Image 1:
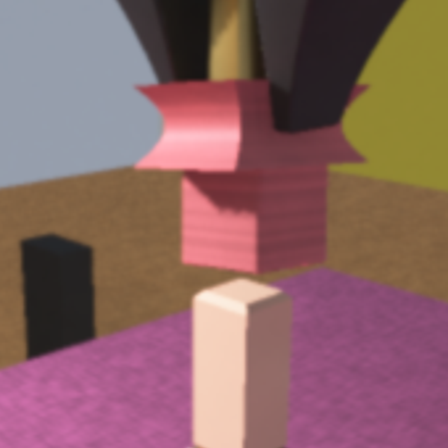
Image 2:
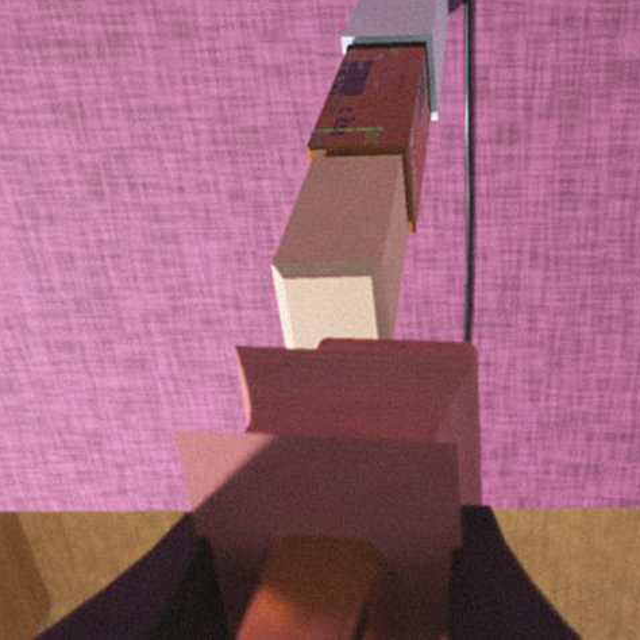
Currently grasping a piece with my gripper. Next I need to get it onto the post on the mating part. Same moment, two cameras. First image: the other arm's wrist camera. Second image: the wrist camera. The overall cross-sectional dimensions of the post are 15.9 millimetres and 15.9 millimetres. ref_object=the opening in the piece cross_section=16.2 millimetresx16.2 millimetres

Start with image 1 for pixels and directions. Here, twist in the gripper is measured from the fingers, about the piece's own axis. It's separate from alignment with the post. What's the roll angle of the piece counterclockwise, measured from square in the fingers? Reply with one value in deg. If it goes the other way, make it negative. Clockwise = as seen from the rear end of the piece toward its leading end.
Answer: 0

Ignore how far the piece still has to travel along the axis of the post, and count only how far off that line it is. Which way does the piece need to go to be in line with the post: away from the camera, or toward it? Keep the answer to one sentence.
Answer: It needs to go away from the camera.

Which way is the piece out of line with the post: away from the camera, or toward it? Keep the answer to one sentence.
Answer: It is out of line toward the camera.

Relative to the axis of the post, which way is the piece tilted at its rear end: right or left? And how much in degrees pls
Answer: left, 1°

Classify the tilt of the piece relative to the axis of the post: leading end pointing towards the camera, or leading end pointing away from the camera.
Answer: towards

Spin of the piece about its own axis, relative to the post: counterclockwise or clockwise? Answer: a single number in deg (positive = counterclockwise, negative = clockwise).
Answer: 0

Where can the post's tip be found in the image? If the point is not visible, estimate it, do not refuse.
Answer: [243, 290]

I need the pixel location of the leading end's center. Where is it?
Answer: [254, 262]

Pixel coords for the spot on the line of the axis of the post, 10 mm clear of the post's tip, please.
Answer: [244, 248]

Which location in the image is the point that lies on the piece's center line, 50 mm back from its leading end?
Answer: [255, 16]

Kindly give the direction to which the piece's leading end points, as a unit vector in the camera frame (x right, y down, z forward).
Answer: [0.01, 0.99, 0.15]

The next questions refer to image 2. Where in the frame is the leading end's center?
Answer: [402, 406]

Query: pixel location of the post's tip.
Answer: [331, 314]

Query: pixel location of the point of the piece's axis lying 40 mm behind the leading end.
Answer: [325, 632]

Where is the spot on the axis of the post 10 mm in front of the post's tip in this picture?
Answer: [321, 355]

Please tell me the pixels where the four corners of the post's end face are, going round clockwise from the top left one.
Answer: [282, 279], [370, 276], [378, 348], [295, 351]

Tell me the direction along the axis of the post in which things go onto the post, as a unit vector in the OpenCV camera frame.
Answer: [0.00, -0.52, 0.86]

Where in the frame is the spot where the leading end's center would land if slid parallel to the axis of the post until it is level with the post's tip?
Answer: [407, 359]

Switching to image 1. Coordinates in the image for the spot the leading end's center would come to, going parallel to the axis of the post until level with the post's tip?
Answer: [253, 311]
